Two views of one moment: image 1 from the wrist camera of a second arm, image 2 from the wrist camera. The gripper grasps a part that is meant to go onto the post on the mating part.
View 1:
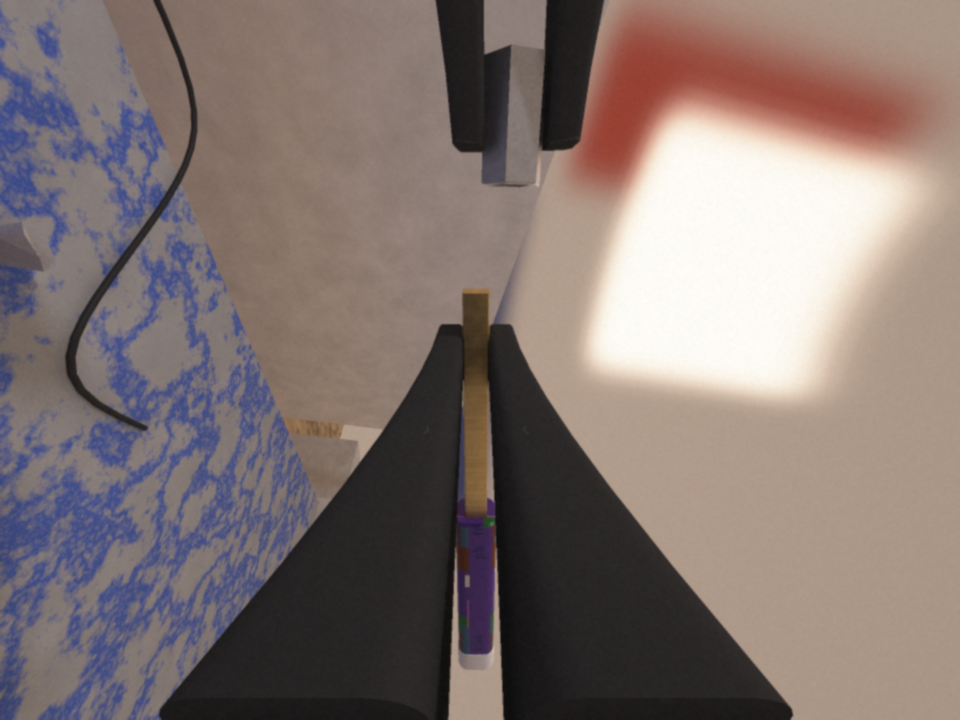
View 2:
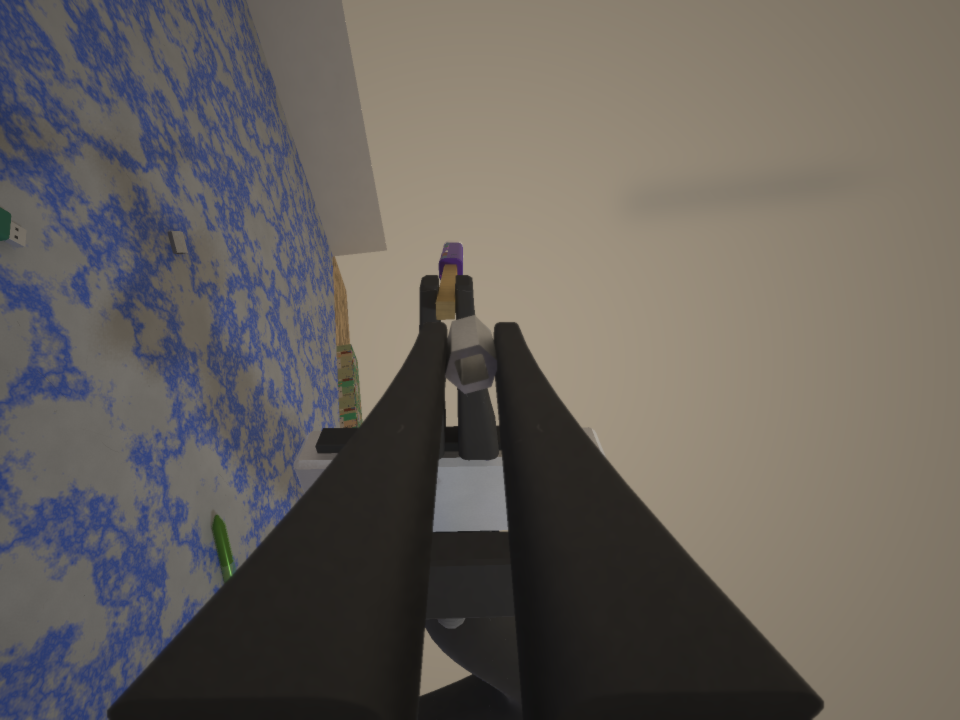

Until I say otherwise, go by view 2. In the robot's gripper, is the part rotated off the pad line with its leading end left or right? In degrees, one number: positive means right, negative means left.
-2

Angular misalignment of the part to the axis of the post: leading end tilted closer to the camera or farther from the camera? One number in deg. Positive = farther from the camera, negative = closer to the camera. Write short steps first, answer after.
If it were straight, the part would be seen about 21° from end-on
It's seen about 21° from end-on
Its tail end leans 21 - 21 = 0°
Answer: 0

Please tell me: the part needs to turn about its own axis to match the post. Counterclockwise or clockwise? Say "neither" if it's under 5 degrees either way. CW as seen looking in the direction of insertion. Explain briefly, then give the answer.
Across its leading end, its midline runs from (447, 341) to (489, 330)
Matched to the post, that would run from (446, 336) to (490, 335)
So it's rolled about 15° counterclockwise
Answer: clockwise

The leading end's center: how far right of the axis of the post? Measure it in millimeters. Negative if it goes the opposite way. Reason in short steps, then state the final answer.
Leading end at (468, 336), post at (445, 310)
Gap along the axis ≈ 22.4 mm
Pushed straight on, it lands at (467, 312)
Its miss has a component of 22.1 px right
Scale that way ≈ 2.97 px/mm
Offset = 22.1 / 2.97 = 7.4 mm
Answer: +7.4
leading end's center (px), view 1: (510, 185)
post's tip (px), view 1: (475, 290)
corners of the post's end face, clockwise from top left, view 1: (462, 288), (489, 288), (489, 293), (462, 293)
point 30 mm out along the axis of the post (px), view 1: (475, 145)
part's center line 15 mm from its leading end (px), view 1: (514, 102)
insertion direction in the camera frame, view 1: [0.00, 0.93, 0.36]
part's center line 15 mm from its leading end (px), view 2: (470, 357)
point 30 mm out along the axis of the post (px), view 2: (440, 344)
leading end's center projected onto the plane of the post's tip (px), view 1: (507, 291)

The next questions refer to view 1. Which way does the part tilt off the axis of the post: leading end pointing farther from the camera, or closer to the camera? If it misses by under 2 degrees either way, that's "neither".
neither
